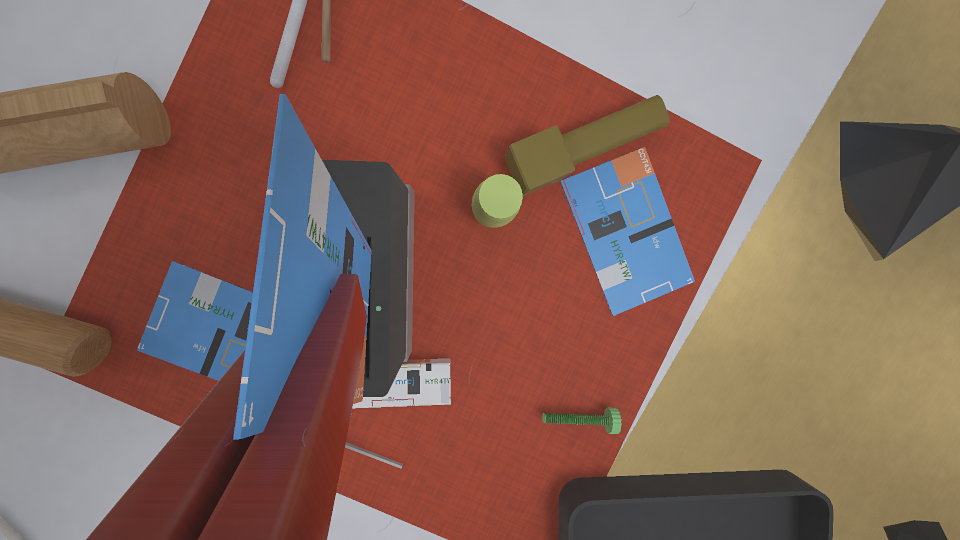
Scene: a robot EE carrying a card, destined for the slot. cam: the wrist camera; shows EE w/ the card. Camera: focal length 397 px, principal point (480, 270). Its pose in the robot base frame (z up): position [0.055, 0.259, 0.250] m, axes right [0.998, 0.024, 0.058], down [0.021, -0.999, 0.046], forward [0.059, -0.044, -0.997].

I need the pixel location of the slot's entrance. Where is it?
(367, 308)
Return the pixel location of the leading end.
(366, 322)
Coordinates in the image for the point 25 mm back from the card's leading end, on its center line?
(350, 311)
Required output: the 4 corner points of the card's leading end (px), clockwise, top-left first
(368, 253), (371, 253), (363, 397), (360, 397)
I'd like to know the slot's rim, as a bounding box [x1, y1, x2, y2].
[365, 239, 370, 375]
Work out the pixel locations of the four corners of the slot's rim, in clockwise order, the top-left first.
(366, 239), (370, 240), (368, 375), (365, 375)
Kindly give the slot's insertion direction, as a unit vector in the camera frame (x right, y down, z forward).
[-0.06, -0.05, 1.00]
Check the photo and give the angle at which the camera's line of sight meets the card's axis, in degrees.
13
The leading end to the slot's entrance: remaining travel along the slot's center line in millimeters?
Unclear from nearly end-on: roughly 9 to 26 mm. A look from the side would help.
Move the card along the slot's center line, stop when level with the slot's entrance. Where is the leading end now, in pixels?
(372, 317)
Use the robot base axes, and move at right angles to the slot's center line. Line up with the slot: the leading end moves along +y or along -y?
+y
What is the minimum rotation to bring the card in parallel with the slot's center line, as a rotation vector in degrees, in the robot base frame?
[18, -2, 0]
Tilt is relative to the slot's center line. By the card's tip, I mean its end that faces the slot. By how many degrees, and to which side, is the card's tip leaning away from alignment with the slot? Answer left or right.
2 degrees, left
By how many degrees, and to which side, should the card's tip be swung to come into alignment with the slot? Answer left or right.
2 degrees, right
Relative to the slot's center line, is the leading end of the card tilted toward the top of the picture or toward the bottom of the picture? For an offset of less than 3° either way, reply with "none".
Down
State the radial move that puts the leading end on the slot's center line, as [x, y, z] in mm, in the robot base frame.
[-1.9, 3.4, 0.0]
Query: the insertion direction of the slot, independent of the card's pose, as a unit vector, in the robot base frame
[0.00, 0.00, -1.00]
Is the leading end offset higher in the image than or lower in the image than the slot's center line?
Lower
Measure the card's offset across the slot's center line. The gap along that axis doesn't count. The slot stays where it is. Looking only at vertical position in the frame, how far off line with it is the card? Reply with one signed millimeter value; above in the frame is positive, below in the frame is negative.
-3.5 mm
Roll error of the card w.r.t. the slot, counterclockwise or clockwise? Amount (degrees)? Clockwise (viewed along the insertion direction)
1° counterclockwise
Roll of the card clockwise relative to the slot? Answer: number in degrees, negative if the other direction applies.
-1
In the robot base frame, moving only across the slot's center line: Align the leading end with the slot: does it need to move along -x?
Yes
